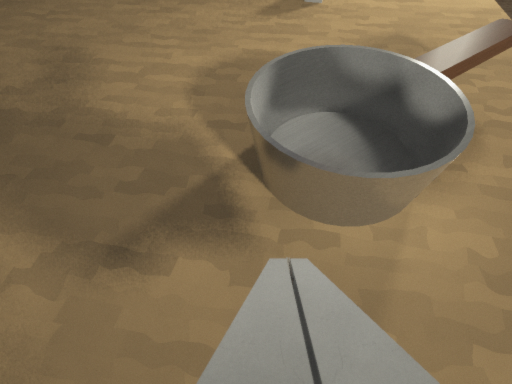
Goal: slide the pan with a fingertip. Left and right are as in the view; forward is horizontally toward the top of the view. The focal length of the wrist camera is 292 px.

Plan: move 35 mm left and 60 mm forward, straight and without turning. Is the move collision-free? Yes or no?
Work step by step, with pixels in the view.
Path of the gripper's tip: (287, 262) to (214, 159)
Height above the table: 49 mm to 49 mm
Nothing is in the way.
Answer: Yes
